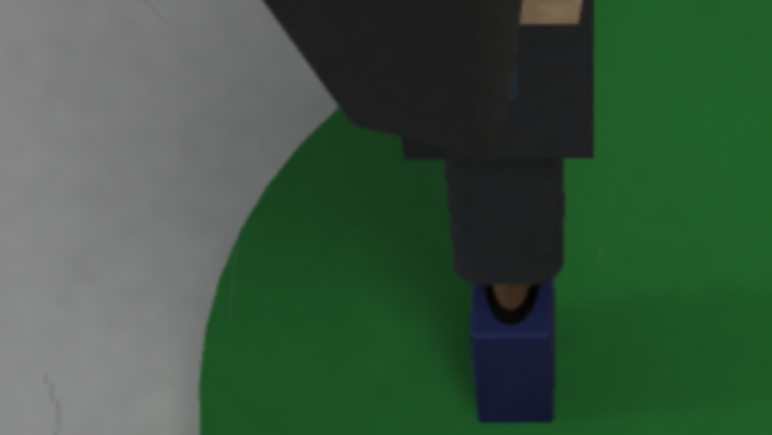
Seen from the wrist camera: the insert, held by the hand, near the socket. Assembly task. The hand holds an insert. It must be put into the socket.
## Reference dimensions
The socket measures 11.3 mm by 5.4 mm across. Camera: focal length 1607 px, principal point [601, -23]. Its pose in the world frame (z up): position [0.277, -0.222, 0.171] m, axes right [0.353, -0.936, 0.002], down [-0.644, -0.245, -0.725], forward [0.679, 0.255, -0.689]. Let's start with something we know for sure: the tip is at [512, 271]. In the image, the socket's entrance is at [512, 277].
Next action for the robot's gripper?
It's lined up and straight, so slide it straight in.
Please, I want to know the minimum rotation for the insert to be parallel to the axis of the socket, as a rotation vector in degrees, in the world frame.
[0, 0, 0]
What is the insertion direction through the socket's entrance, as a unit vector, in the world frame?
[0.00, 0.00, -1.00]
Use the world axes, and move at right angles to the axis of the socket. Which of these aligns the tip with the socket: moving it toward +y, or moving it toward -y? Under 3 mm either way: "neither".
neither
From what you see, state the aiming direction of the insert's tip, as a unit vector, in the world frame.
[-0.01, 0.00, -1.00]
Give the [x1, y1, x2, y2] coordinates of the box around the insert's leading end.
[493, 236, 530, 308]
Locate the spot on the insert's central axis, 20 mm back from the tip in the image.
[505, 145]
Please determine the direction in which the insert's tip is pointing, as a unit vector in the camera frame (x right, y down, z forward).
[-0.01, 0.73, 0.69]
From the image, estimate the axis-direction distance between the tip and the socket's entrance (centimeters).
0.08 cm
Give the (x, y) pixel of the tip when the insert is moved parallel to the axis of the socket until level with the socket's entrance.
[512, 276]
